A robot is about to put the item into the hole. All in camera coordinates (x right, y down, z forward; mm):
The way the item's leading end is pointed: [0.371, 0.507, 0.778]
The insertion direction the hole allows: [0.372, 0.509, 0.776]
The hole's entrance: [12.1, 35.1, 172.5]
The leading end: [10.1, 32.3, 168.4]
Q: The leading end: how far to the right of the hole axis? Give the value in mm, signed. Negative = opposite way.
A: -0.1
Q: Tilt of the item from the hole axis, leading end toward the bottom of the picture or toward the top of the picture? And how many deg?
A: 0°
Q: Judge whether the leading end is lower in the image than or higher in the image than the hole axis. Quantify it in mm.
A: higher, 0.1 mm
